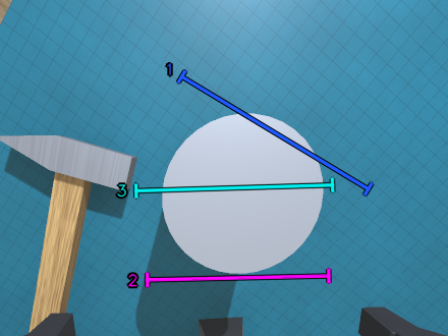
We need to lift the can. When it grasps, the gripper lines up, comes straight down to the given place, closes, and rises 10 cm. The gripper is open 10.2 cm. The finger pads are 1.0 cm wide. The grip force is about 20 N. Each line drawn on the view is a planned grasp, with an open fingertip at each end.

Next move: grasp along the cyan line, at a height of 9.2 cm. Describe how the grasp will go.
It's held firmly, and lifts cleanly.
